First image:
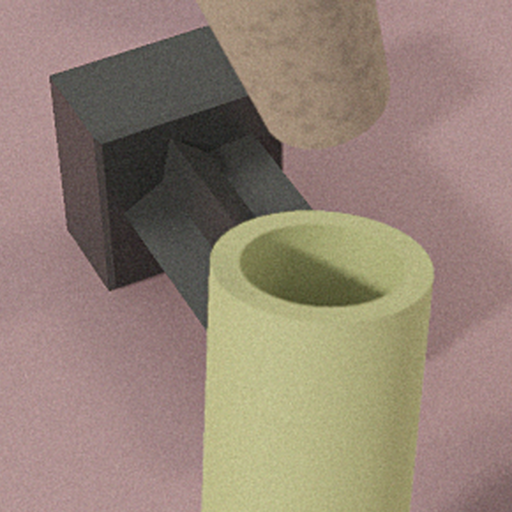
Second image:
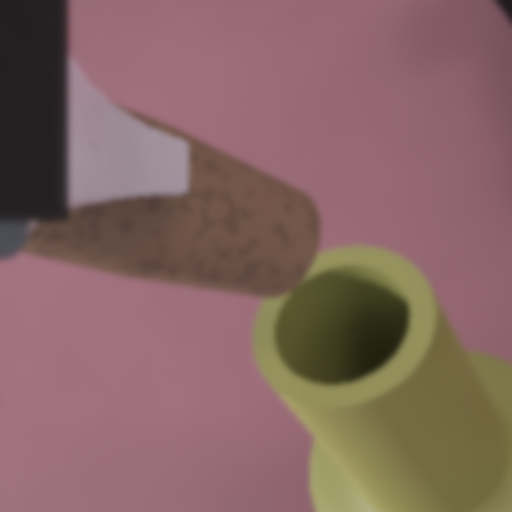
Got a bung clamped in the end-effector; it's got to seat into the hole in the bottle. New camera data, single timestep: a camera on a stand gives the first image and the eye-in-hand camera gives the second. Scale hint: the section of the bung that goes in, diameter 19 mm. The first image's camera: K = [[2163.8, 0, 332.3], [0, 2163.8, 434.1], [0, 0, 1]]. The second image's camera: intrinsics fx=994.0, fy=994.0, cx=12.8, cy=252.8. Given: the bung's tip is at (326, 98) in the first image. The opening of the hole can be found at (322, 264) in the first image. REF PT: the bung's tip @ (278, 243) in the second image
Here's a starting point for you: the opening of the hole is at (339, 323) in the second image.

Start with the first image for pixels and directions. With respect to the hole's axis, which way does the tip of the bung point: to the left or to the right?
right
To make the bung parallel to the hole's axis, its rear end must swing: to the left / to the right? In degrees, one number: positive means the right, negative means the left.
16
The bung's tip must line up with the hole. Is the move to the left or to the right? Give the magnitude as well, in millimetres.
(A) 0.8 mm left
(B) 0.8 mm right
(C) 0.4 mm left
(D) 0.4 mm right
B
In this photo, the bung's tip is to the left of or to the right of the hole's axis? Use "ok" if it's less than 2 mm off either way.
ok
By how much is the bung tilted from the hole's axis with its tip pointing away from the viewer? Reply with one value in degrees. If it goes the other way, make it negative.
23
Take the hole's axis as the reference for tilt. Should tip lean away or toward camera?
toward
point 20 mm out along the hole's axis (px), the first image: (332, 110)
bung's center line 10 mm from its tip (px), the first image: (304, 37)
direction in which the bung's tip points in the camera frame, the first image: [0.24, 0.54, 0.81]
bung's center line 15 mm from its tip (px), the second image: (187, 214)
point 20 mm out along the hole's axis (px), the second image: (288, 249)
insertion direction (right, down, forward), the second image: [0.55, 0.53, 0.65]
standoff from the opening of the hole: 21.5 mm
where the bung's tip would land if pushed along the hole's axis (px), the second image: (334, 322)
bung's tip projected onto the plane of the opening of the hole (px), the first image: (315, 264)
